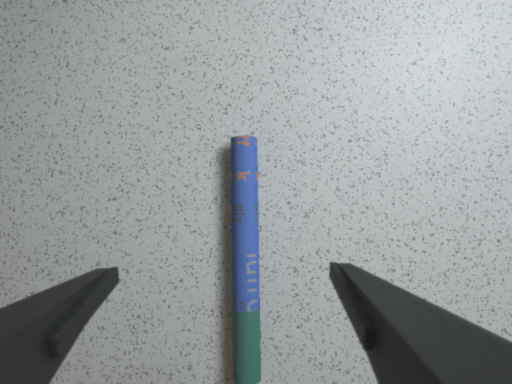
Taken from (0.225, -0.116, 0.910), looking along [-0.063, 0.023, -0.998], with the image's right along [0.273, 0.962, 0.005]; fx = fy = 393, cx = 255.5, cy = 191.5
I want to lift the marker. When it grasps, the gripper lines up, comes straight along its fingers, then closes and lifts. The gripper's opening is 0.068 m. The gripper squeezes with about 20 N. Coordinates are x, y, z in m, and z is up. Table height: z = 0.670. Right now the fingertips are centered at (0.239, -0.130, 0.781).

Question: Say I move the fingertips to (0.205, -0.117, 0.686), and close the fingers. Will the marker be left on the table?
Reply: Yes.
